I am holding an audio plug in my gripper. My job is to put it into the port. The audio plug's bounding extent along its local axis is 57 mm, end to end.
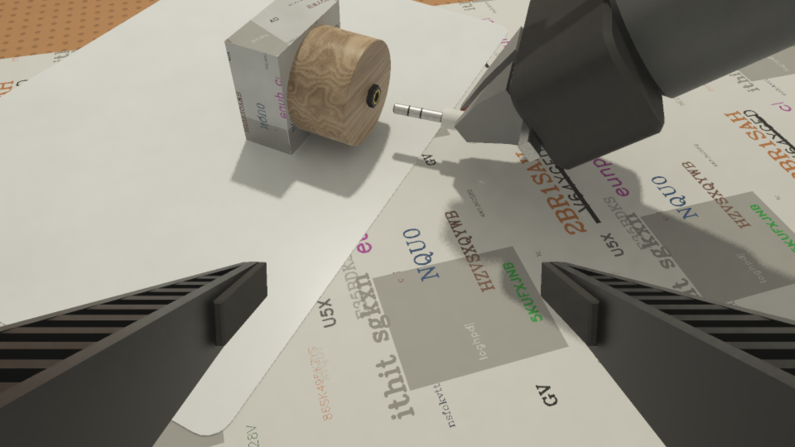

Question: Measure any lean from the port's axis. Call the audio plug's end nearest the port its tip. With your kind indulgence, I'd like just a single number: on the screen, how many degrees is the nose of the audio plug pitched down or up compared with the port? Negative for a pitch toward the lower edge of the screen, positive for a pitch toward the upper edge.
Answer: -5.4°
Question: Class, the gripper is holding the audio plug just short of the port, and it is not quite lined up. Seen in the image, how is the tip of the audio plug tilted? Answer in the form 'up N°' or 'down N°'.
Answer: down 5.4°
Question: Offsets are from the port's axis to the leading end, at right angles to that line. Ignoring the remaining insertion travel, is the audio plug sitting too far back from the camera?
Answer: Yes.
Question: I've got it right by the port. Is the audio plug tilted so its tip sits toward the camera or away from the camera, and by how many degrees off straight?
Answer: Tip toward the camera, 6.8°
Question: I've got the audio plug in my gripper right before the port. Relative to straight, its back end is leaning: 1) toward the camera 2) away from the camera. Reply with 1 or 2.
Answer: 2
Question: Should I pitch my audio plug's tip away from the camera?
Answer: Yes.
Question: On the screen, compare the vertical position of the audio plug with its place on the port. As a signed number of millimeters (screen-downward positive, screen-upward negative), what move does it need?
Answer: -3 mm
